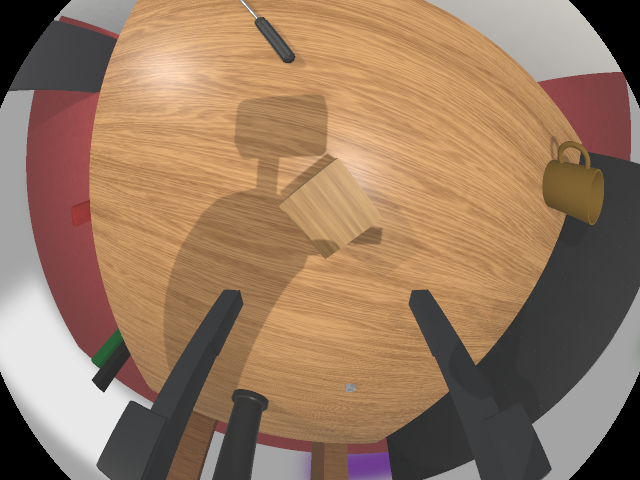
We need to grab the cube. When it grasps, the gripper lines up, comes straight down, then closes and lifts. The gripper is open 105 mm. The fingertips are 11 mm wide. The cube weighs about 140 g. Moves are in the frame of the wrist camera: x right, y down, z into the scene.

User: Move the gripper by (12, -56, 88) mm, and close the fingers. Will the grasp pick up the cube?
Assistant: No
